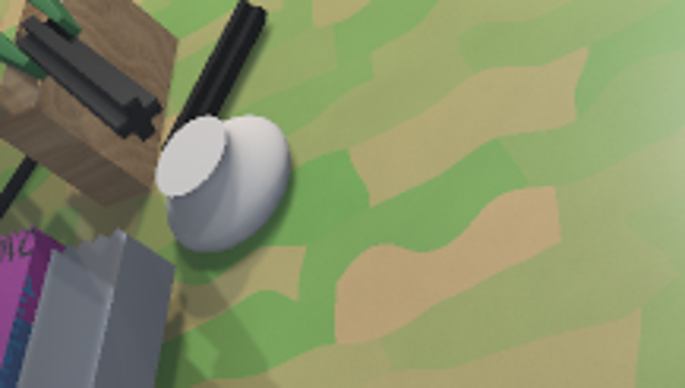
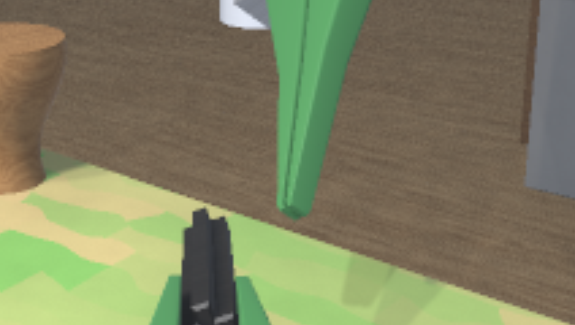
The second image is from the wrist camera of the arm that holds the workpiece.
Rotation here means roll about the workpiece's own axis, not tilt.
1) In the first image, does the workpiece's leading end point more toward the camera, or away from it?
toward
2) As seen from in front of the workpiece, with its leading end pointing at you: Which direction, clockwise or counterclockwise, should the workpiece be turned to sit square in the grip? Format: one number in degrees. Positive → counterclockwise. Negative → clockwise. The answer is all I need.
19.8
